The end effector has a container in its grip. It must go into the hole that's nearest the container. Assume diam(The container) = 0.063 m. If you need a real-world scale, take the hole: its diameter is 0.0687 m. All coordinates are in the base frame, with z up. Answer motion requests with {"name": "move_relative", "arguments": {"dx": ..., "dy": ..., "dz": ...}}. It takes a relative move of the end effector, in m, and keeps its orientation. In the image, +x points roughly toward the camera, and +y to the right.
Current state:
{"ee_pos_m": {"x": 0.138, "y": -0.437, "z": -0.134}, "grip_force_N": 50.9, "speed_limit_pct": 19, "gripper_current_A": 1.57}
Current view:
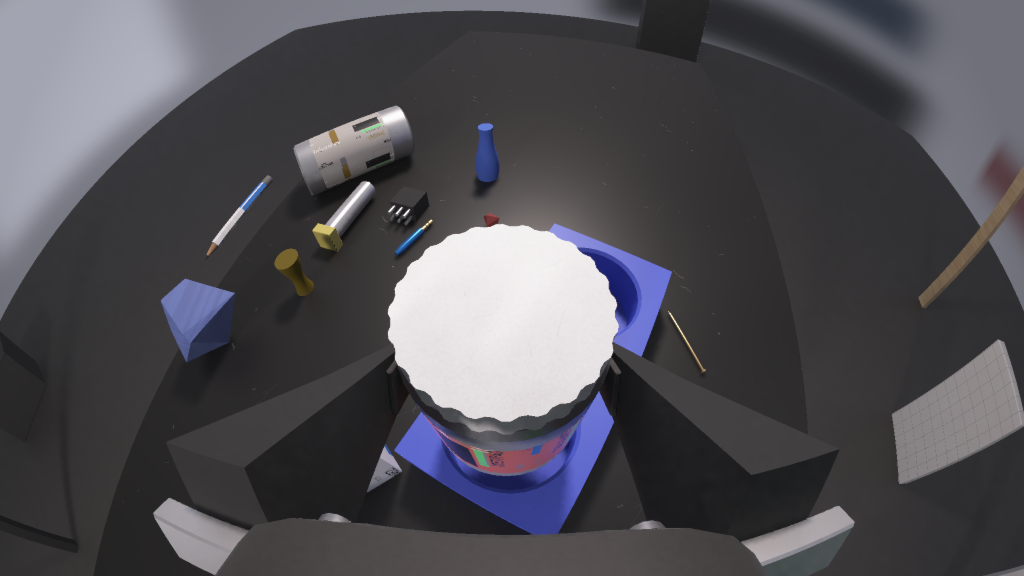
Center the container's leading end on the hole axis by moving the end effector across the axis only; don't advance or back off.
{"name": "move_relative", "arguments": {"dx": 0.000, "dy": 0.002, "dz": 0.000}}
